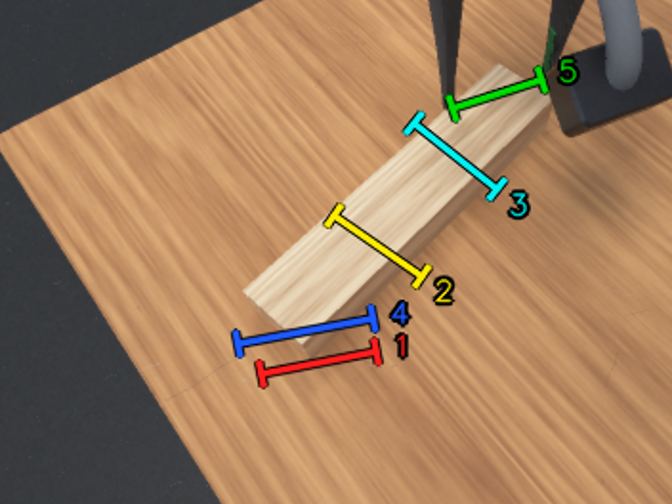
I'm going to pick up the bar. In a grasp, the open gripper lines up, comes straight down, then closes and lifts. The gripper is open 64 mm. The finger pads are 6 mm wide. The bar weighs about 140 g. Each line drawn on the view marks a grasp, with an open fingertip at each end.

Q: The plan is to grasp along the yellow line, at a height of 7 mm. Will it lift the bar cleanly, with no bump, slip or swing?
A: Yes.
